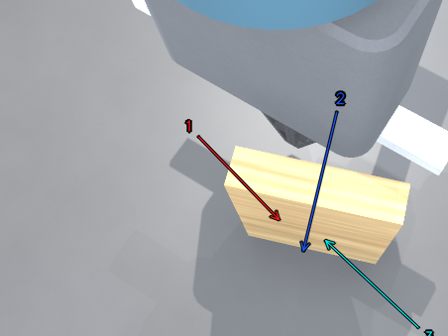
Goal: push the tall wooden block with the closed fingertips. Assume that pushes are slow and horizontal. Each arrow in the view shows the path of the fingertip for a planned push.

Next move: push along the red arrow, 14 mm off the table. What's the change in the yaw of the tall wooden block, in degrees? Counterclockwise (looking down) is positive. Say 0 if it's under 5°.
47
